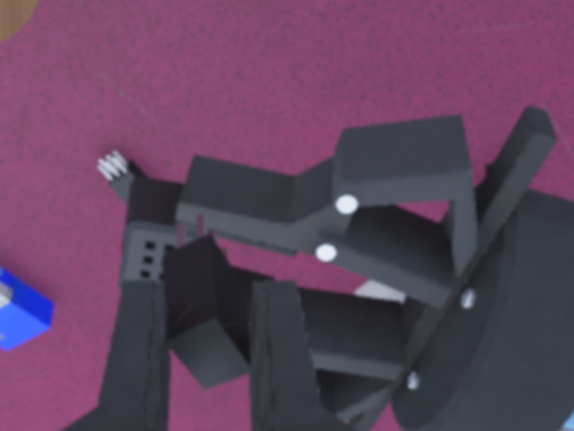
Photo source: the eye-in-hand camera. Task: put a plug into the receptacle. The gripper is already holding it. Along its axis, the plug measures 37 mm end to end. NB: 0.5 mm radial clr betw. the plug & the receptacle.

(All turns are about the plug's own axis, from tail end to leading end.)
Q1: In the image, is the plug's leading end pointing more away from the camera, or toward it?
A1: Away

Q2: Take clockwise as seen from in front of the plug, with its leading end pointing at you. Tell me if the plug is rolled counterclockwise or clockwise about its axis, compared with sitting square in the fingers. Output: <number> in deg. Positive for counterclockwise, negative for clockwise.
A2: -27.4
